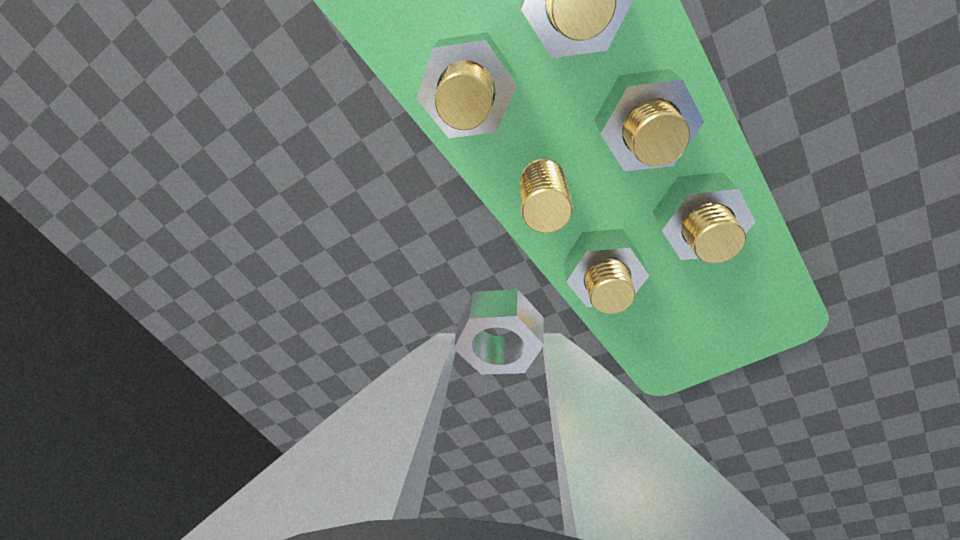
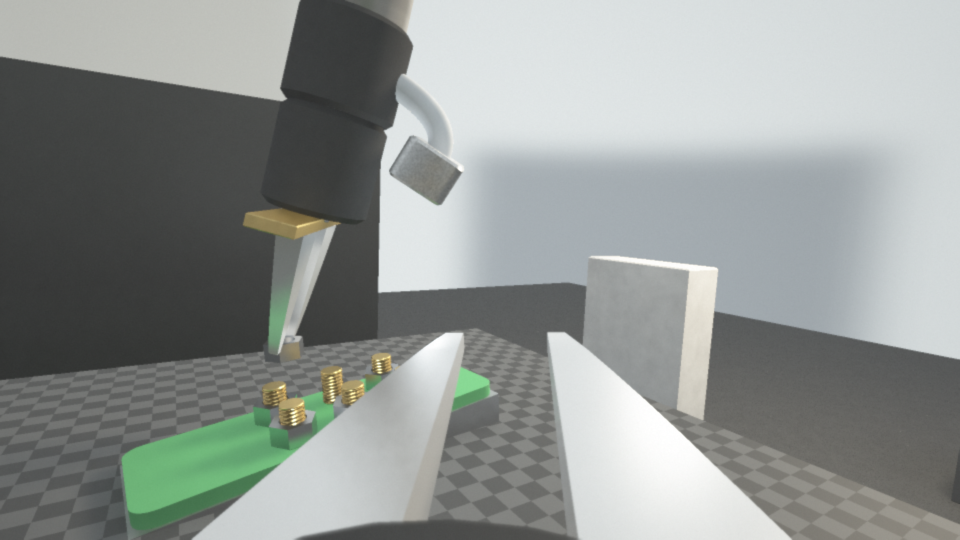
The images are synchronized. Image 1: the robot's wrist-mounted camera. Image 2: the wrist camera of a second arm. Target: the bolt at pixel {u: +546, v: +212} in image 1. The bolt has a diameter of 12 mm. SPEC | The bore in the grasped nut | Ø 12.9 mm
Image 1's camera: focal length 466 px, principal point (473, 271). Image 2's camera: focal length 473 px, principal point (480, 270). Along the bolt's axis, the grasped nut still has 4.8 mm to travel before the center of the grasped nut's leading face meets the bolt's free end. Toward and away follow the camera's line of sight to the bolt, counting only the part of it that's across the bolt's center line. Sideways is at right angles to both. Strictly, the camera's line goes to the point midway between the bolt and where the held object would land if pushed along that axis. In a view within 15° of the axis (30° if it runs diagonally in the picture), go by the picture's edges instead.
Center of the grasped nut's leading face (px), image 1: (500, 318)
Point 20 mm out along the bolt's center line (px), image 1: (553, 260)
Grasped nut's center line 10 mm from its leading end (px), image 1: (498, 346)
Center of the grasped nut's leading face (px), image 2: (285, 357)
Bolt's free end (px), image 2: (331, 369)
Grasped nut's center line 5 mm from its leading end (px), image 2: (284, 349)
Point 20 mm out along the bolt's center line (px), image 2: (327, 335)
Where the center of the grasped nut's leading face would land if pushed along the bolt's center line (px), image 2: (286, 365)
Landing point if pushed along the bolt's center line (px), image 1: (500, 306)
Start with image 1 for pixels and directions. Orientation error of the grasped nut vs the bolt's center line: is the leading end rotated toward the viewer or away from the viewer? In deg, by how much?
1° toward
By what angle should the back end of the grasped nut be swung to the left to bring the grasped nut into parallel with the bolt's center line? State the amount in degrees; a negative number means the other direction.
-2
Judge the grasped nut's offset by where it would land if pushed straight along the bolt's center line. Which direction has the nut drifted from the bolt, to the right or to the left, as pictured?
It has drifted to the left.
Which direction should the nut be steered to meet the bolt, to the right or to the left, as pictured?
It should be steered to the right.
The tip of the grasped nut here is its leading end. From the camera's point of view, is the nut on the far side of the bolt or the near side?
The far side
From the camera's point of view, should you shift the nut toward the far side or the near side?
The near side
